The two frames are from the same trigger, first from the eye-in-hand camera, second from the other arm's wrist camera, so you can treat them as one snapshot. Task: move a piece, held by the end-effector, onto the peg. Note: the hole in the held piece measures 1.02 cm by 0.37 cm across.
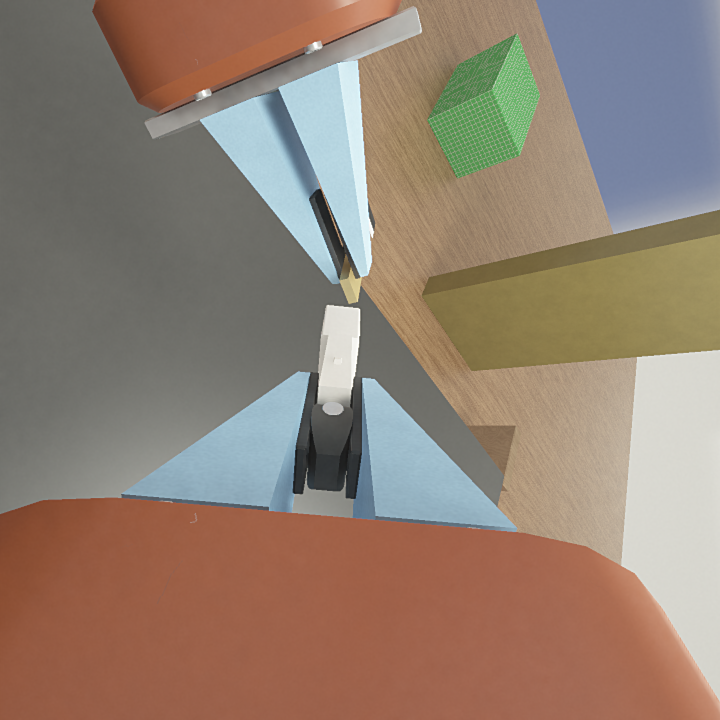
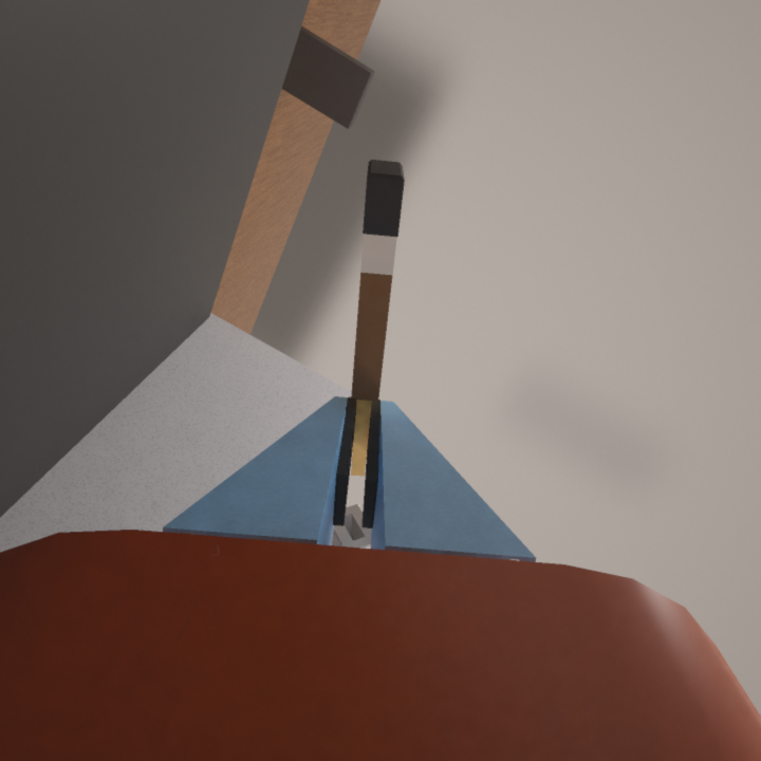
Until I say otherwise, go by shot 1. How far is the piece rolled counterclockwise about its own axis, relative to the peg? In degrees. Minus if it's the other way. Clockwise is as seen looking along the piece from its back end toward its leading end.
-24.5
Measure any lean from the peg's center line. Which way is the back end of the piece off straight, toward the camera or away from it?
Toward the camera, by 7.7°.
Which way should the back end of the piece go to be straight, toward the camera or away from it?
Away from the camera, by 7.7°.
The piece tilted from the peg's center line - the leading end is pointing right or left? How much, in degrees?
Left, 2.6°
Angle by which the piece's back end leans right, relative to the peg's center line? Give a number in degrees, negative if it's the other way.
2.6
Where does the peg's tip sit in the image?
(348, 291)
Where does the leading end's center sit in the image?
(340, 330)
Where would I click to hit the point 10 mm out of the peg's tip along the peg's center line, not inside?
(345, 306)
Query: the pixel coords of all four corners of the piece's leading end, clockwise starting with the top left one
(326, 304), (360, 308), (354, 355), (322, 352)
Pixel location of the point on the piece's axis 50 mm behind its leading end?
(330, 434)
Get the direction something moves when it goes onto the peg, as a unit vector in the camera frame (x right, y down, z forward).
[0.09, -0.62, 0.78]
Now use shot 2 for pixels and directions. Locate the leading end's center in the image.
(352, 526)
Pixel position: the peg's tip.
(358, 462)
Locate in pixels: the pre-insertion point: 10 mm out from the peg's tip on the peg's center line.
(355, 490)
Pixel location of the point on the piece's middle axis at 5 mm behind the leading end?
(352, 540)
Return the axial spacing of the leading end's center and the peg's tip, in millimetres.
24 mm
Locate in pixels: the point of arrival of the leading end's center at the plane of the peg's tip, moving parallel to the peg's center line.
(358, 462)
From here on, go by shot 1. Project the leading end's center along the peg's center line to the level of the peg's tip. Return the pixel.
(348, 291)
